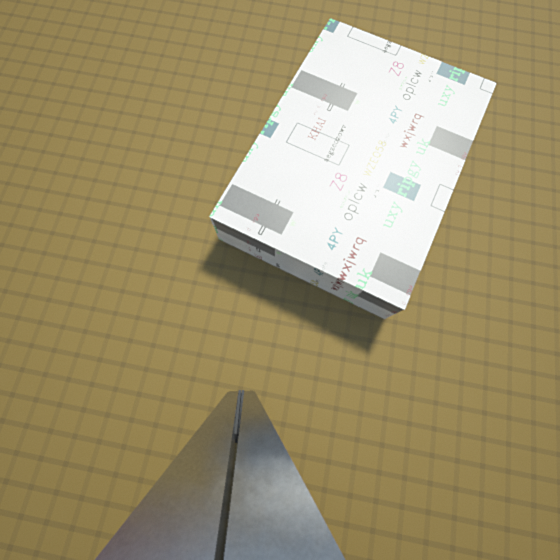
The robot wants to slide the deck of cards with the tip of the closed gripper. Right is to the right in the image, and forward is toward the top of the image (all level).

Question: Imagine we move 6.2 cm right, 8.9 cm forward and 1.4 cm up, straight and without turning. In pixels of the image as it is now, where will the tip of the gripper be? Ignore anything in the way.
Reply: (425, 124)

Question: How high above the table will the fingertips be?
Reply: 2.2 cm

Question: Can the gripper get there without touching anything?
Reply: No.

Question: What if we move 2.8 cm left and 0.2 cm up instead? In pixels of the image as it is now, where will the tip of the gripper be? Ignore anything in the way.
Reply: (147, 395)

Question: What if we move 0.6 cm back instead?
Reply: (241, 417)

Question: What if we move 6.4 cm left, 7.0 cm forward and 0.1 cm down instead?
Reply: (71, 190)

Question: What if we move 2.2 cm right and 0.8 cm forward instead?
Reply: (310, 367)

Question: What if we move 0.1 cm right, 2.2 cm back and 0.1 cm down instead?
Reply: (243, 473)
